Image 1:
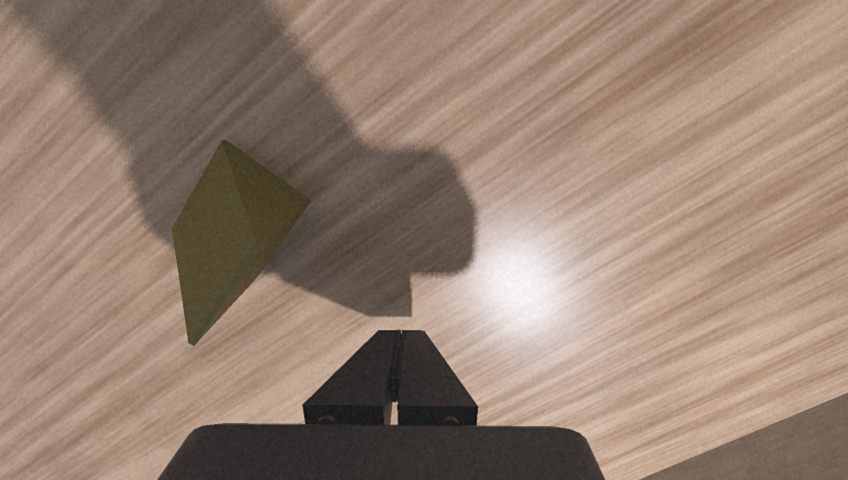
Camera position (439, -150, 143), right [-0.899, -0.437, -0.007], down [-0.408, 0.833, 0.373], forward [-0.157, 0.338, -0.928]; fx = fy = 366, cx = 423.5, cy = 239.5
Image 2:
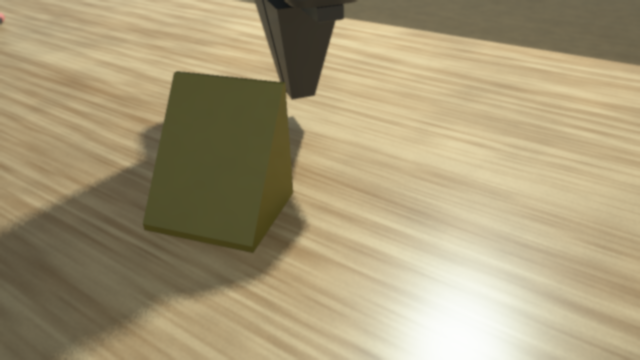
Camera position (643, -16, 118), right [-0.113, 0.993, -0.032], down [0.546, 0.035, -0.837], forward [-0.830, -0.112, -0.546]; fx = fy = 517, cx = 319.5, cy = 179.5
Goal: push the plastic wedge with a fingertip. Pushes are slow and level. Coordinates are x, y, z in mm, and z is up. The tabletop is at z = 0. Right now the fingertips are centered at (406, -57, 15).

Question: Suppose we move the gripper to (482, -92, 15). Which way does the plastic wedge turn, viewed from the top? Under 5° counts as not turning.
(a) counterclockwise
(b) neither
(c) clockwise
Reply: a

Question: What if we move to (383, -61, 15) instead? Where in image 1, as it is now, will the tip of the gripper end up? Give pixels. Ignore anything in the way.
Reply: (453, 353)

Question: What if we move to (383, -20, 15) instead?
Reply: (414, 416)
